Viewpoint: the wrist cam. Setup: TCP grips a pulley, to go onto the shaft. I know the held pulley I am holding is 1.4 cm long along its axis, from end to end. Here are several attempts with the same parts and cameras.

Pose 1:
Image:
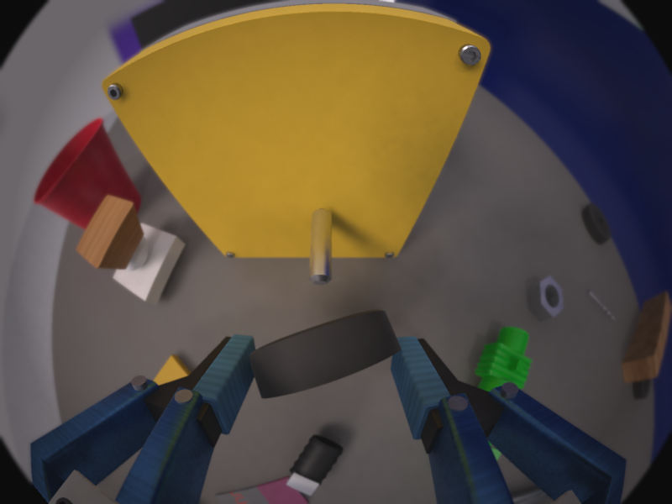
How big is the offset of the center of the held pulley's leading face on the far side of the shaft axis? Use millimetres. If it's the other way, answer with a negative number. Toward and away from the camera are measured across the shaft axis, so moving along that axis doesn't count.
1.4
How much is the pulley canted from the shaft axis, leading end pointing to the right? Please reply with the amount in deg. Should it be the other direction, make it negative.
-20
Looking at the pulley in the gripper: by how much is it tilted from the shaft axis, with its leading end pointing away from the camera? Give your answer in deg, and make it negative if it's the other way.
2

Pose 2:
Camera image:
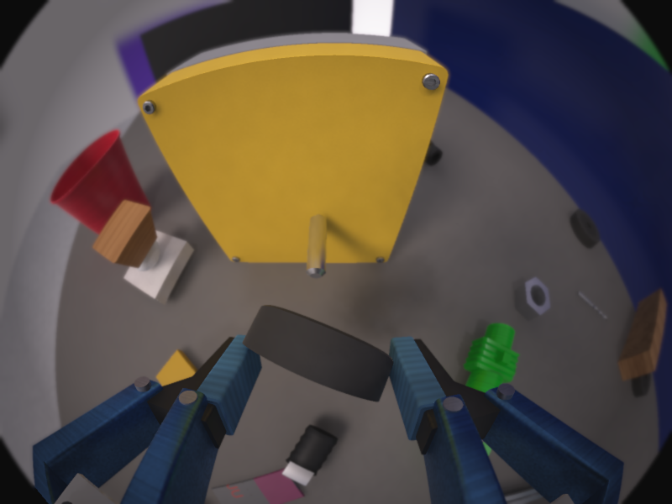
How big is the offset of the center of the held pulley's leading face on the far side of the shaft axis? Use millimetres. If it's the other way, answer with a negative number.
-8.0
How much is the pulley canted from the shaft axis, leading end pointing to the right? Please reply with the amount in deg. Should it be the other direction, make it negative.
22
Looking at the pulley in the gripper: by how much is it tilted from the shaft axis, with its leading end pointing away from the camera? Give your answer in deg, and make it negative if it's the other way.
-3
